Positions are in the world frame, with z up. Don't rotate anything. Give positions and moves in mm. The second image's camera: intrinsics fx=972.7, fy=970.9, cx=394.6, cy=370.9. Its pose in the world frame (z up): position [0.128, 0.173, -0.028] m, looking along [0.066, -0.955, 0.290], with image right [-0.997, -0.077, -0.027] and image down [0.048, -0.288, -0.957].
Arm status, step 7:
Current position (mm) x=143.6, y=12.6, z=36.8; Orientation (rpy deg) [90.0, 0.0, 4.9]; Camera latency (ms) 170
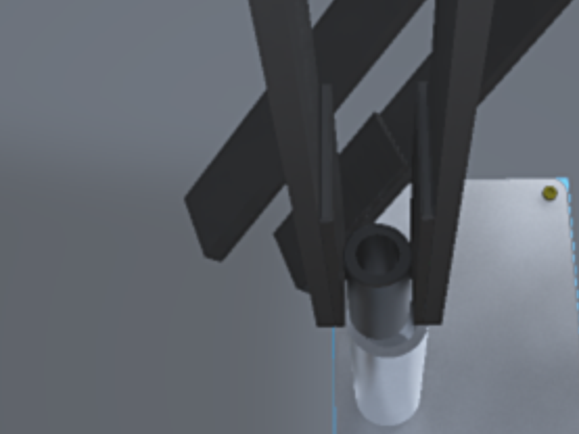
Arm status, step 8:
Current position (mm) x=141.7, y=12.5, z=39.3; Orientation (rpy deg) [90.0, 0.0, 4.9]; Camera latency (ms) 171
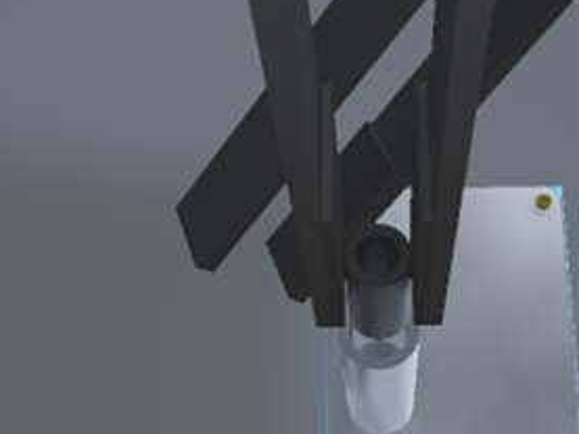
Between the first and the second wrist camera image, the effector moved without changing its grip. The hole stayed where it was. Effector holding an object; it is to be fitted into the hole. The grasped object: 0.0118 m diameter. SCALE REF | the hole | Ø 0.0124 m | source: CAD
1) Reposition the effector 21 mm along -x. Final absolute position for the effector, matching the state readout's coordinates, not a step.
x=120.7, y=12.5, z=39.3
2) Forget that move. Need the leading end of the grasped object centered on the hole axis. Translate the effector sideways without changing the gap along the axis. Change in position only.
x=0.1, y=0.0, z=0.0
